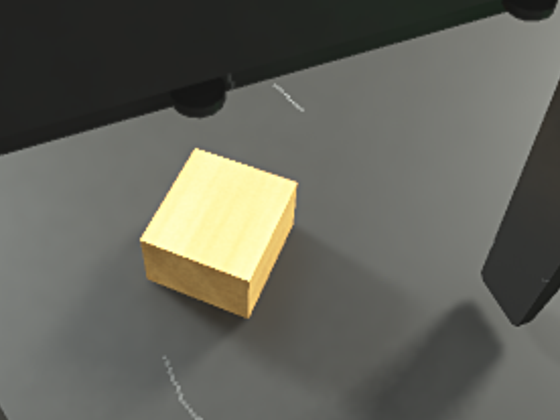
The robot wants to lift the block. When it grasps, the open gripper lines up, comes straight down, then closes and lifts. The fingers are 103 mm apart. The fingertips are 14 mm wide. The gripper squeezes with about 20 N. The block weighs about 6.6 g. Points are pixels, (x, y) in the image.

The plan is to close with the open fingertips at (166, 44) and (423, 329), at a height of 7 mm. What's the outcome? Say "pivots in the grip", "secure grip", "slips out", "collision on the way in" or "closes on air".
slips out
